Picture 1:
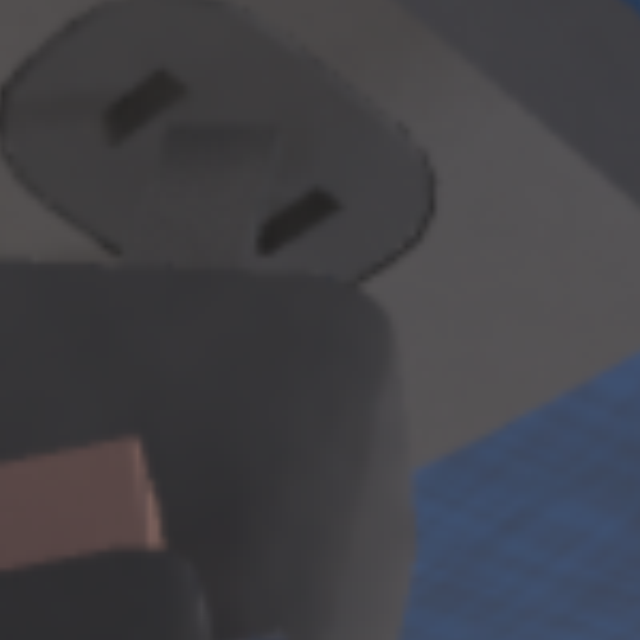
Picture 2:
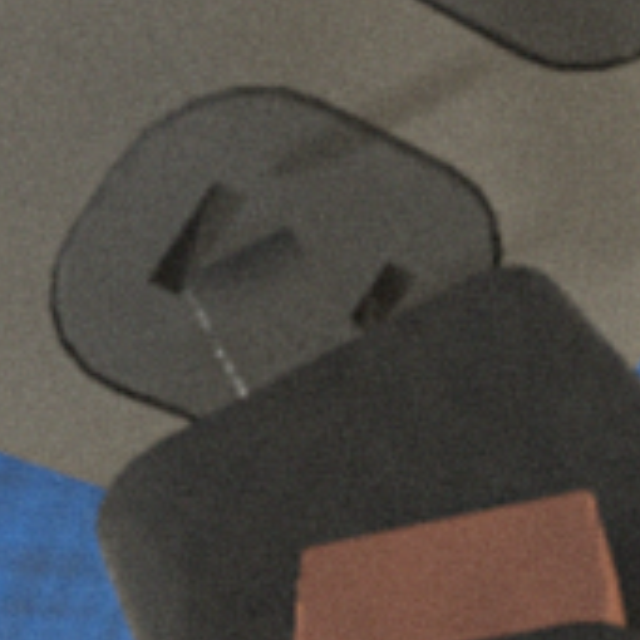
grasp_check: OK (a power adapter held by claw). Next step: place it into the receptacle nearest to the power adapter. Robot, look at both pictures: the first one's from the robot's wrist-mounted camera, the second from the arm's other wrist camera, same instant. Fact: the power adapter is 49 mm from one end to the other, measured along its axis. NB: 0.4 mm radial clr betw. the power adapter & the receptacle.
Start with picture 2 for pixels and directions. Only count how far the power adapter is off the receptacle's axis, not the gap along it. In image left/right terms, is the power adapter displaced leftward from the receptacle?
Yes

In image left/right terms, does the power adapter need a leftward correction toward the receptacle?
No

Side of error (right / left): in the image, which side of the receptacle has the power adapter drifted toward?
Left

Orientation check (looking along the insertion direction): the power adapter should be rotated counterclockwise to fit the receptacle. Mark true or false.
True

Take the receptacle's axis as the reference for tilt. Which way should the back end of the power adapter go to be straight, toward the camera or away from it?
Toward the camera, by 3°.

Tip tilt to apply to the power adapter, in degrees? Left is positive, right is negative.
-5°

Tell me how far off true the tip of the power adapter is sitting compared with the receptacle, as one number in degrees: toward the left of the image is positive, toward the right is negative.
5°

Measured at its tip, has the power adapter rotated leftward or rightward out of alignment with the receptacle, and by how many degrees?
Leftward, 5°
